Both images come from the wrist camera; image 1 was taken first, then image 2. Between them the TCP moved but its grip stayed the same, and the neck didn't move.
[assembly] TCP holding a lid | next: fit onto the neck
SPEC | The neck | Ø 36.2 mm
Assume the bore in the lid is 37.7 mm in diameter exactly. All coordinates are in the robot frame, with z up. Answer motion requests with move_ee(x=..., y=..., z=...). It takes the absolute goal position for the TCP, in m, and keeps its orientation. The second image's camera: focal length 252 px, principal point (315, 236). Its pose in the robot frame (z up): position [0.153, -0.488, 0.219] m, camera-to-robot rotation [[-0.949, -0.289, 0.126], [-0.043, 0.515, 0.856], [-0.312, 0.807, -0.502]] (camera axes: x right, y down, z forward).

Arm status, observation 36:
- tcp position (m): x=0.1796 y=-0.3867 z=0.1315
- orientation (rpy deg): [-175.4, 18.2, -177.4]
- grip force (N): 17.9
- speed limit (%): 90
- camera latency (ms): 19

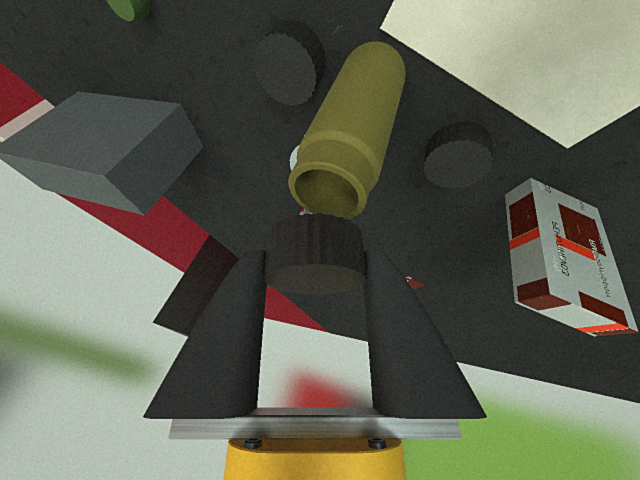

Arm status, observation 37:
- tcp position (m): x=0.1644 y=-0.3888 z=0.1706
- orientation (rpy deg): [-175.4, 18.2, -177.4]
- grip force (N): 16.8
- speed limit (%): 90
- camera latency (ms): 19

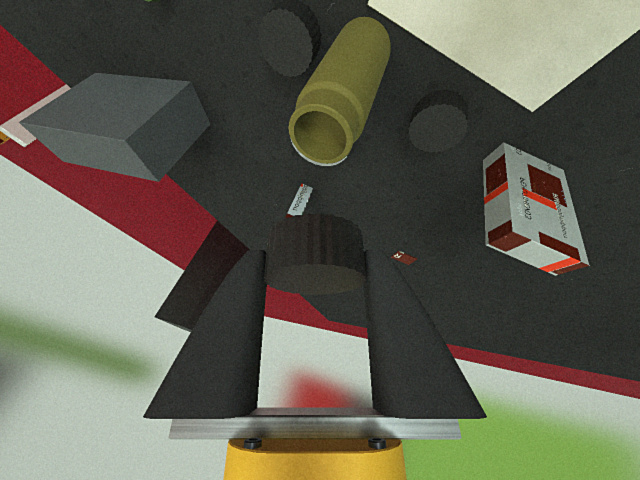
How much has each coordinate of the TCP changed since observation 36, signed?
x=-0.0152 y=-0.0021 z=0.0391
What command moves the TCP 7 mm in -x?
move_ee(x=0.1574, y=-0.3888, z=0.1706)
